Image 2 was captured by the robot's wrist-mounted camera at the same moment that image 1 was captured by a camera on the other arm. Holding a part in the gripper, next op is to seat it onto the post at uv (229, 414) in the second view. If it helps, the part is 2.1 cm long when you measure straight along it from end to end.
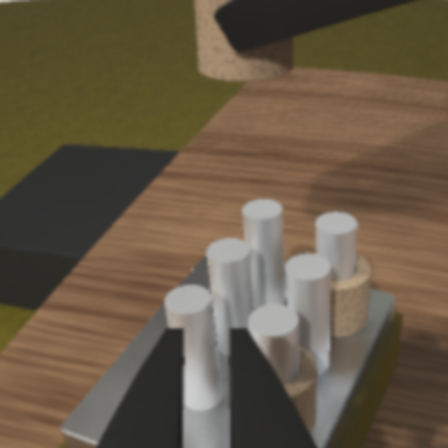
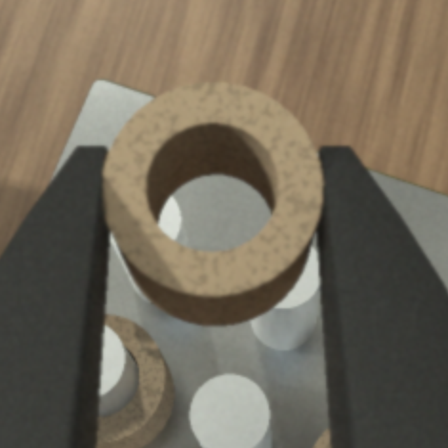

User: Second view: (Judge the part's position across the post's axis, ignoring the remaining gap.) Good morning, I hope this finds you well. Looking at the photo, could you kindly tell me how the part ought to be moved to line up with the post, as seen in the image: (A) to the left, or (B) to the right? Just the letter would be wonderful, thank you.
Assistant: A
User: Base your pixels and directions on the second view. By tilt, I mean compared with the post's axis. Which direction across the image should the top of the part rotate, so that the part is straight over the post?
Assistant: Left
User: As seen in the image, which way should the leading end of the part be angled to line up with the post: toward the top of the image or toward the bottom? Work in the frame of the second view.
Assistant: bottom
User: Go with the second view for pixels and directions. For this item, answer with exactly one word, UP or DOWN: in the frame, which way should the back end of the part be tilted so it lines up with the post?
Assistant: UP
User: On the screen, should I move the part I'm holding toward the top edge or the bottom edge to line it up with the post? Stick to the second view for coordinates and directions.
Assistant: bottom
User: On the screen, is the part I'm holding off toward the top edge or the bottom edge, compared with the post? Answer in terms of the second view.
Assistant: top
